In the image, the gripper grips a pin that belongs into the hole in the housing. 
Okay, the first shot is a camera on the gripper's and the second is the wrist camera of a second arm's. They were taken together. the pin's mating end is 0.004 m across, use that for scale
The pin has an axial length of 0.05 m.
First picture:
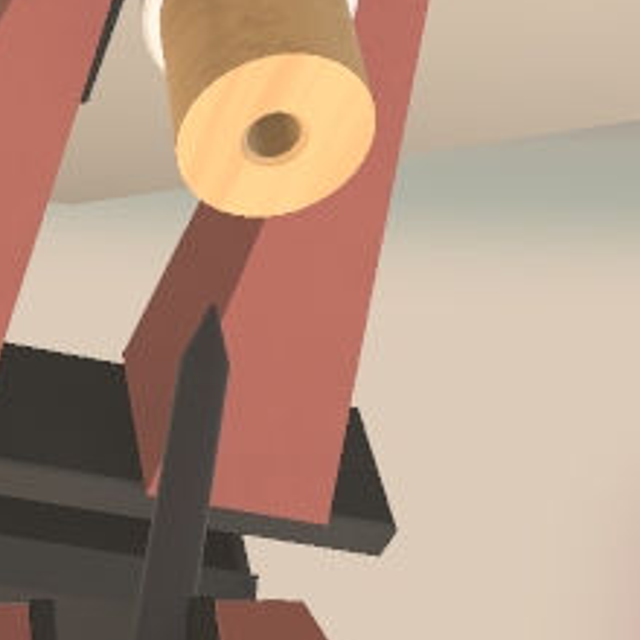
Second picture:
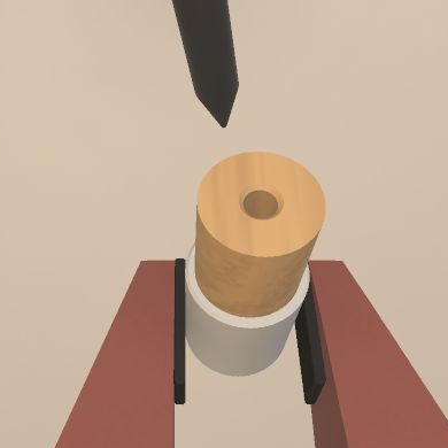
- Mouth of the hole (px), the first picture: (274, 139)
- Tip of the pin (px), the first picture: (213, 307)
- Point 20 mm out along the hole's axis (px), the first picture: (306, 305)
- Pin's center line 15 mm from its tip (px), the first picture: (189, 458)
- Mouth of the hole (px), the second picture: (261, 201)
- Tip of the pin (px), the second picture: (223, 125)
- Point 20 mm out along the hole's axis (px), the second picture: (284, 83)
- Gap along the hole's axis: 18.0 mm
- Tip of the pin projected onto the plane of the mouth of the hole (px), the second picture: (215, 225)
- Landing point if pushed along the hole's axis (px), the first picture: (192, 159)
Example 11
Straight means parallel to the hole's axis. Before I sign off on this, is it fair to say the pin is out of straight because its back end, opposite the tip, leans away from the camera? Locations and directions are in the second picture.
No
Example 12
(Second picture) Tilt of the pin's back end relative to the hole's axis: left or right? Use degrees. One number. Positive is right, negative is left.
-9
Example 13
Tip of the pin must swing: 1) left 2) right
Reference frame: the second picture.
1
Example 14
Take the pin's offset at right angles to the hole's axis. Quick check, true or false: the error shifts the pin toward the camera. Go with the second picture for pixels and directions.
True
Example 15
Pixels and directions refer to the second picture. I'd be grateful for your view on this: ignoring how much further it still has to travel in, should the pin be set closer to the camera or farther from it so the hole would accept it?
farther
